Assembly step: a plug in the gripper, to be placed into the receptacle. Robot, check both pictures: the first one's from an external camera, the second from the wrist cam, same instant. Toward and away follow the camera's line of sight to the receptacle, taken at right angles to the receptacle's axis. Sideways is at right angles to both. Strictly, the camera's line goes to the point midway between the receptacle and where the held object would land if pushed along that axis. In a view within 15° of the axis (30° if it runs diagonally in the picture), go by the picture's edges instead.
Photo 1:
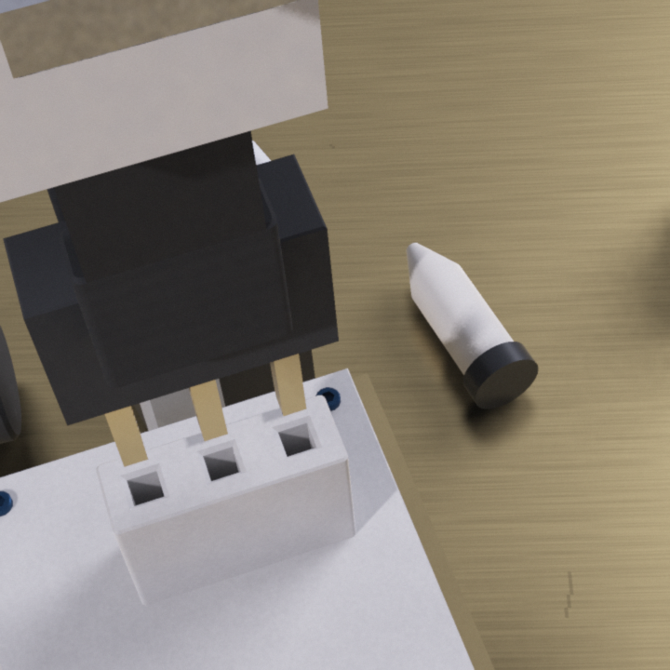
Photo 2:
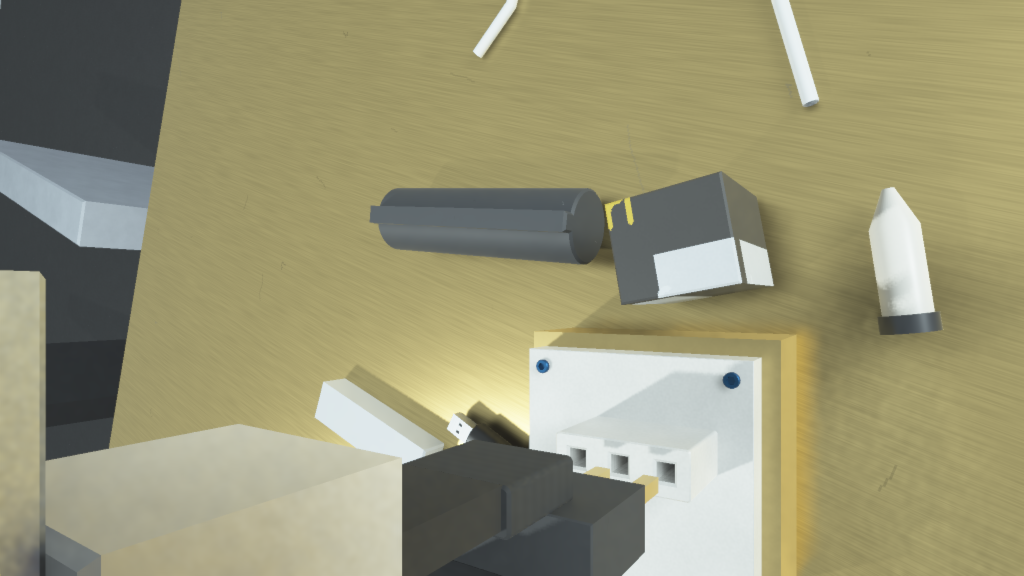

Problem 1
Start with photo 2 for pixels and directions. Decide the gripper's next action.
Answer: It's lined up and straight, so slide it straight in.
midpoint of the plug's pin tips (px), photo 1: (212, 427)
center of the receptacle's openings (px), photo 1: (221, 461)
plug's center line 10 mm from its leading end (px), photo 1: (203, 390)
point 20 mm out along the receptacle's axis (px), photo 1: (202, 388)
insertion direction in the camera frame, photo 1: [0.06, 0.58, 0.81]
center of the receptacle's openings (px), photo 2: (618, 465)
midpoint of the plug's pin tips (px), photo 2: (602, 474)
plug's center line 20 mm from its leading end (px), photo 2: (563, 498)
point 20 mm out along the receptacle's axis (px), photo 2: (583, 486)
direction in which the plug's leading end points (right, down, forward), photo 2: [0.55, 0.00, 0.84]
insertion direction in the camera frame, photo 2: [0.55, 0.00, 0.84]
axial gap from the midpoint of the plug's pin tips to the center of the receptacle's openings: 10 mm
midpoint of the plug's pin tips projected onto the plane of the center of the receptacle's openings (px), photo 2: (618, 465)
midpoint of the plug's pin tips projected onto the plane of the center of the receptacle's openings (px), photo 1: (221, 461)
